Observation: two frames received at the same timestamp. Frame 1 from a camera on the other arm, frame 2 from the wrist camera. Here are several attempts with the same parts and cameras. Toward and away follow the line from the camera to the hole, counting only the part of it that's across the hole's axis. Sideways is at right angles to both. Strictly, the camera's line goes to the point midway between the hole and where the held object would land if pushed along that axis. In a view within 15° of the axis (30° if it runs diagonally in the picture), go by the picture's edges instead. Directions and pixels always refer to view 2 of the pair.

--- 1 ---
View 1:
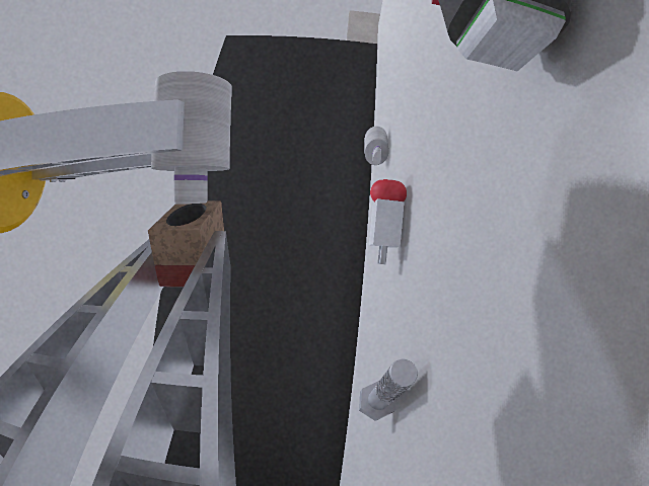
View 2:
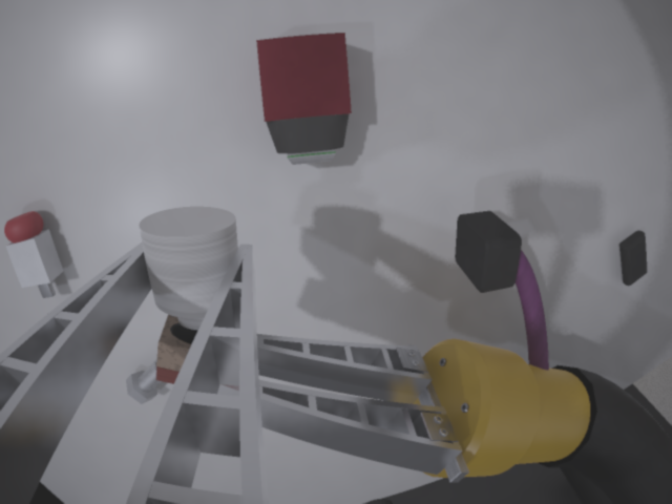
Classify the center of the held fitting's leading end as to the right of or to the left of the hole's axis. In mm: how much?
0.3 mm right

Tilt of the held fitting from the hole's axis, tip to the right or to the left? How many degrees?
17° right

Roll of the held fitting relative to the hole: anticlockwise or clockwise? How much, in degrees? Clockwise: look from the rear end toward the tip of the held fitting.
7° clockwise
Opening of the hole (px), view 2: (199, 334)
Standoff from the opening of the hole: 4.3 mm

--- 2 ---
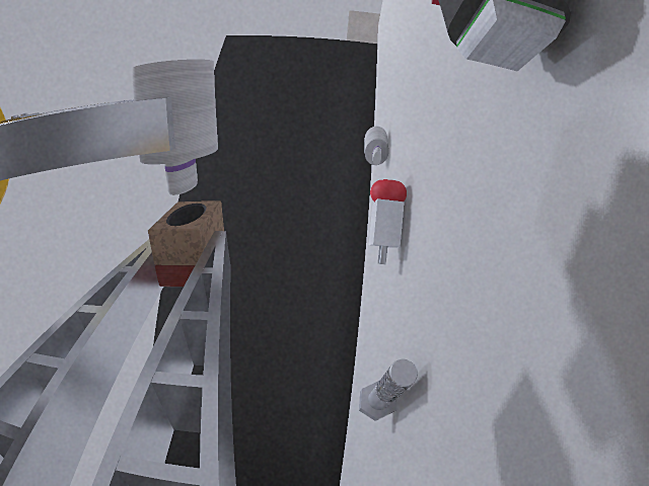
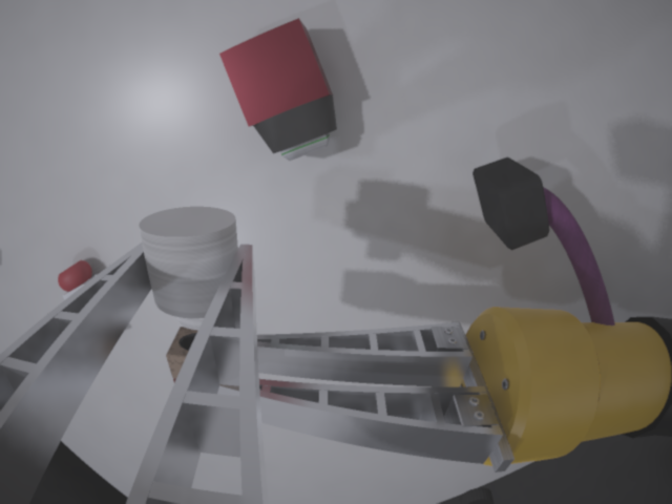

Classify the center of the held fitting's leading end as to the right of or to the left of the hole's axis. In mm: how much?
0.0 mm

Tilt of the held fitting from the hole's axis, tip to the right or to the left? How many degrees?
0°

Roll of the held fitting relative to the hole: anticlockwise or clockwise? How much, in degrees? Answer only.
0°
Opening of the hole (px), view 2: (206, 342)
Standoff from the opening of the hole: 10.7 mm

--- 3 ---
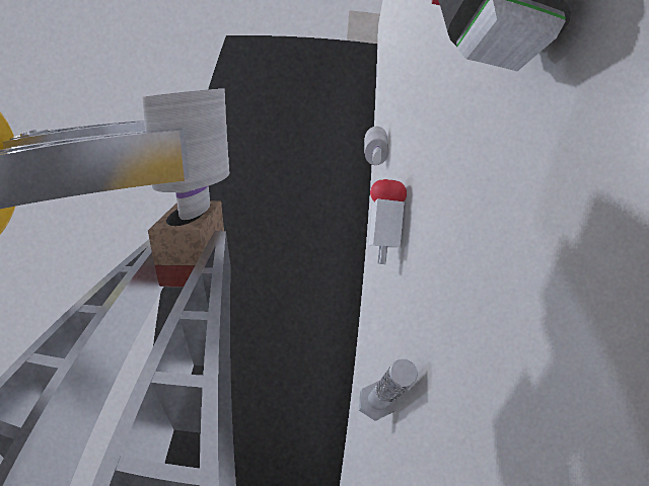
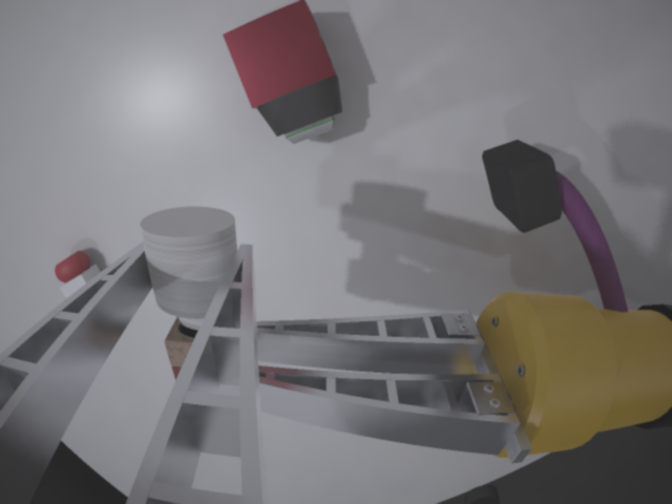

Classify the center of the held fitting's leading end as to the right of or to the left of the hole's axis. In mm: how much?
1.5 mm left

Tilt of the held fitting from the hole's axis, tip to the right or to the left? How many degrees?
0°

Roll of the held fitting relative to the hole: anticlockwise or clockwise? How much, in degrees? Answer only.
8° clockwise
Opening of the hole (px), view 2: (207, 328)
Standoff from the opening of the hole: 0.1 mm

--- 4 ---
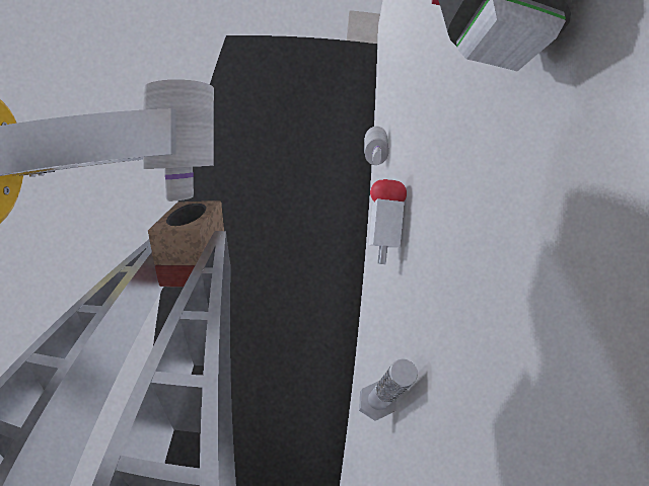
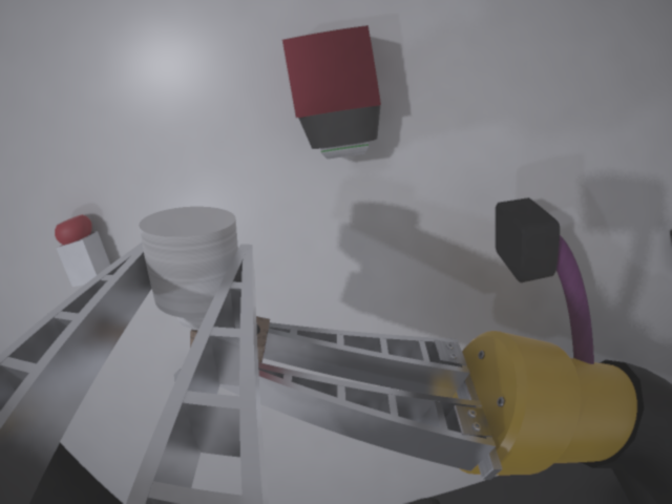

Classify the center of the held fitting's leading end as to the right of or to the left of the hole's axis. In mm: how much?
12.5 mm left

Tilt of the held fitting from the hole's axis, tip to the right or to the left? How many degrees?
11° right

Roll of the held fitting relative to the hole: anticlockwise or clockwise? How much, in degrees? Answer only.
0°
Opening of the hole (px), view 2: (231, 324)
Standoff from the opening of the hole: 2.8 mm

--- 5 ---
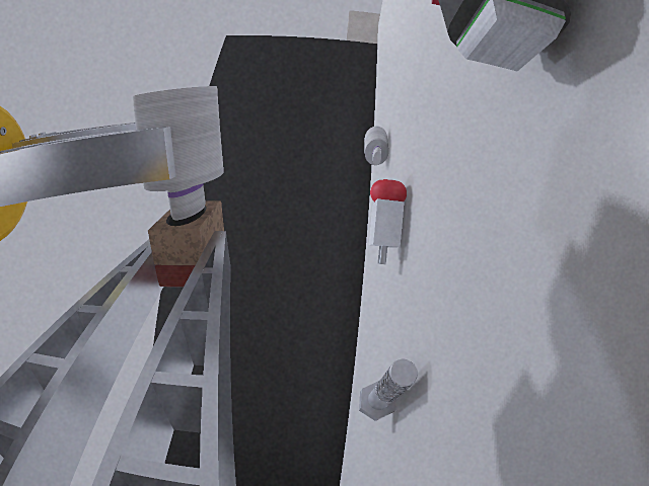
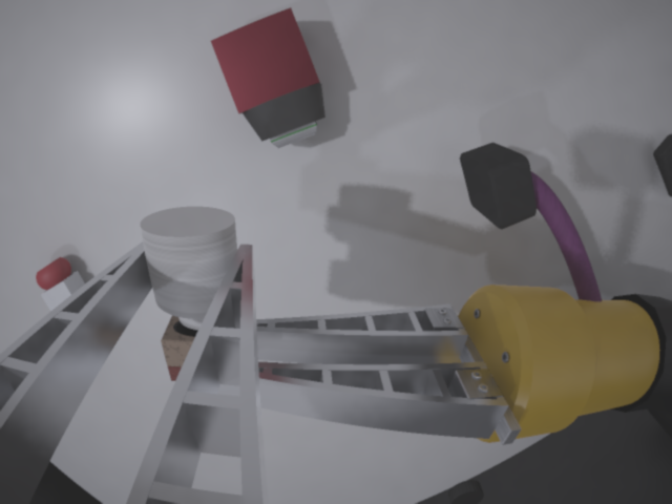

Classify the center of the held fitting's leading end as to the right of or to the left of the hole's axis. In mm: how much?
0.2 mm right

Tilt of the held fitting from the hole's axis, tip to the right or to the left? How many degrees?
2° right

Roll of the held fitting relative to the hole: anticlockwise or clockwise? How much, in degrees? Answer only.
11° clockwise
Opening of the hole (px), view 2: (202, 326)
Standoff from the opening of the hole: 0.9 mm
